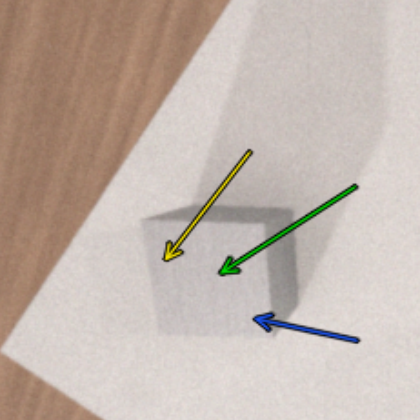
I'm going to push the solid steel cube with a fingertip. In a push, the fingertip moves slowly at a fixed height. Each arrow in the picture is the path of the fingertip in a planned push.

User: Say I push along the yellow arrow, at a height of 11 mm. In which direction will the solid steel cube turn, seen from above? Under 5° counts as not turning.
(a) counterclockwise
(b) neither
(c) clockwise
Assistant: a
